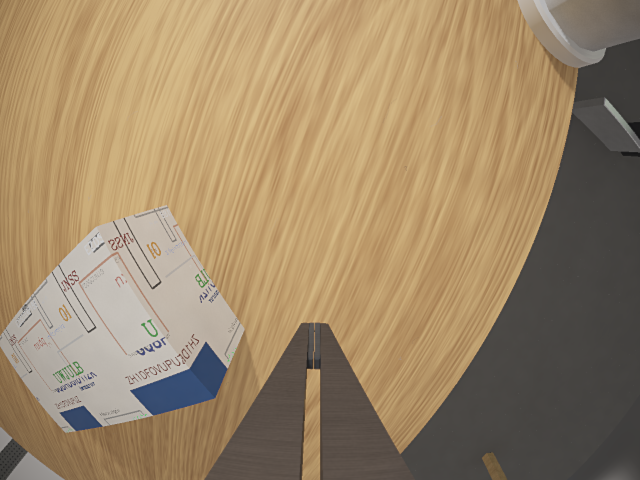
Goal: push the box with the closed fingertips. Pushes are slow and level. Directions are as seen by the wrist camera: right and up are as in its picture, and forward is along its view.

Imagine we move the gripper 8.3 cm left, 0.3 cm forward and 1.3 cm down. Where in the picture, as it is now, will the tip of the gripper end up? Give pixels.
(153, 339)

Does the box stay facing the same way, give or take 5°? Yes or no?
Yes

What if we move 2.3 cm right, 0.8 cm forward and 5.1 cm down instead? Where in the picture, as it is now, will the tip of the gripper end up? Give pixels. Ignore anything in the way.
(360, 412)

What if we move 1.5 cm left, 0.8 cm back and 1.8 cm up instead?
(276, 291)

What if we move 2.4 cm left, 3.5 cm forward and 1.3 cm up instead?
(272, 285)

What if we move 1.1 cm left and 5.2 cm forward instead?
(297, 302)

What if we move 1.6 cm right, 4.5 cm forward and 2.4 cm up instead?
(343, 264)

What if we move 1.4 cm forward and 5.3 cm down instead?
(315, 410)

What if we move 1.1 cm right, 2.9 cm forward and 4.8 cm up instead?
(335, 220)
